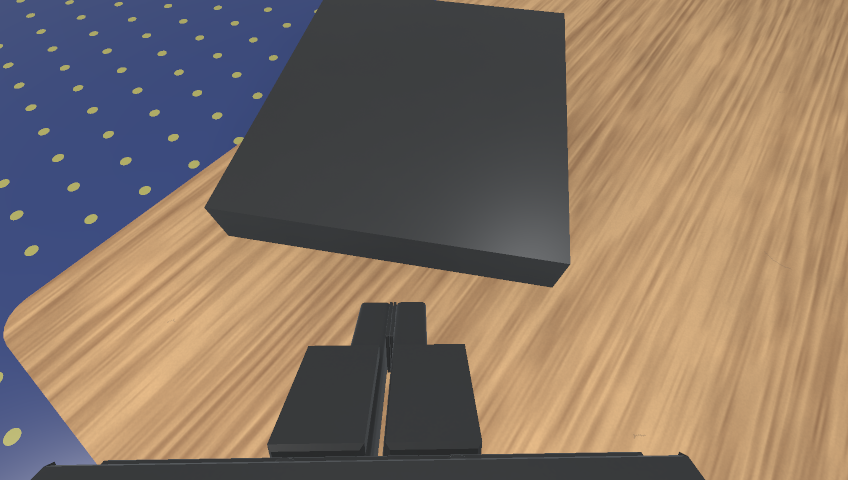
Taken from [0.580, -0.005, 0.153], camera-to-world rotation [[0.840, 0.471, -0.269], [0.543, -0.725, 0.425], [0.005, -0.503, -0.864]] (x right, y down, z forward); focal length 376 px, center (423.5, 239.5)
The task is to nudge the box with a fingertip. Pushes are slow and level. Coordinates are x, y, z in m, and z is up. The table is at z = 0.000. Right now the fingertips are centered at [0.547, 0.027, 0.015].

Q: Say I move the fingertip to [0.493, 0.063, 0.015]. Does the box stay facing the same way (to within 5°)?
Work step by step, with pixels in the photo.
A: The push goes from [394, 319] to [342, 193].
In the photo, it goes mostly up.
The center of mass is at [418, 109]. Projected to the push's height, it's at [418, 104].
The push's line passes left of the center of mass.
Pushing up, left of the center of mass, turns it clockwise.
Answer: No
